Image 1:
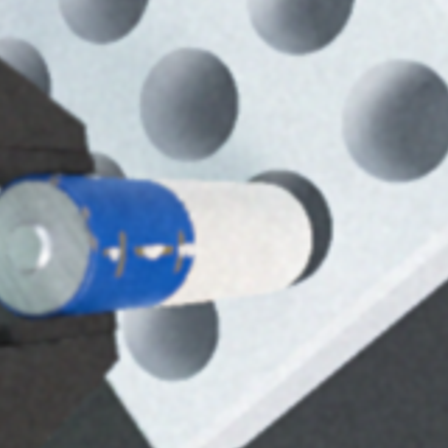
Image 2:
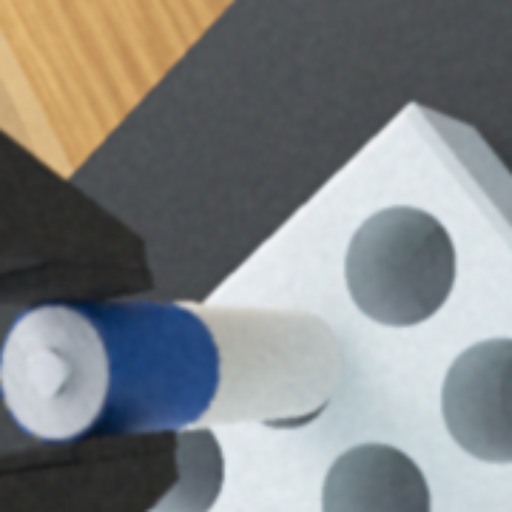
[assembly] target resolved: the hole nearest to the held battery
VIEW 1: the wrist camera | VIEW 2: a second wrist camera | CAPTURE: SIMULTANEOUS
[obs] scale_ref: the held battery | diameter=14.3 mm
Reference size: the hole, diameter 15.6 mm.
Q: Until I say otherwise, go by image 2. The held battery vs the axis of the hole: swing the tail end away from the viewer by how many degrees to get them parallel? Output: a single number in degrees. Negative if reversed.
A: 0
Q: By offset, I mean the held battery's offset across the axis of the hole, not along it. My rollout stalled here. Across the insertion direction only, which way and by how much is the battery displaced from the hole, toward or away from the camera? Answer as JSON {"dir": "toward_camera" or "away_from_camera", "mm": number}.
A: {"dir": "toward_camera", "mm": 2}
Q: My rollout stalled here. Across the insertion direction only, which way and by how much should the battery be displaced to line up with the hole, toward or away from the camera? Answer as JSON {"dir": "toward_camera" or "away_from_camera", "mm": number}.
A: {"dir": "away_from_camera", "mm": 2}
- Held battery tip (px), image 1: (262, 238)
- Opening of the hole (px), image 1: (278, 228)
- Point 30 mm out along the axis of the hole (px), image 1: (162, 234)
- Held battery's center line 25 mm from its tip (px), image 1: (164, 242)
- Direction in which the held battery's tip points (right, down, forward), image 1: [0.46, -0.03, 0.89]
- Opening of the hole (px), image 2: (283, 371)
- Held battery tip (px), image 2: (293, 361)
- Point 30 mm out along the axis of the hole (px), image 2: (154, 375)
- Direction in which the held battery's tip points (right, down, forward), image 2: [0.46, -0.03, 0.89]
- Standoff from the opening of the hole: 1 mm
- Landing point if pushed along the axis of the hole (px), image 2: (296, 361)
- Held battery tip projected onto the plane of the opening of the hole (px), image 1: (265, 238)
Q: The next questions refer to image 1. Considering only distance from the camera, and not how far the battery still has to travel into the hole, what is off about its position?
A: It is too far from the camera
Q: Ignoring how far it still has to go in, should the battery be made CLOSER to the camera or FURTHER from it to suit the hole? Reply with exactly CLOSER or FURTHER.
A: CLOSER
